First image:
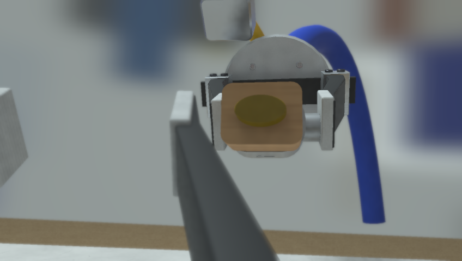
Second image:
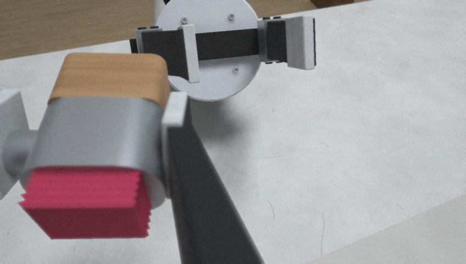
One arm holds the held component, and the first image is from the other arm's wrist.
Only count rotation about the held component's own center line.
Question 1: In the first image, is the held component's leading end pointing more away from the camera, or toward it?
Toward
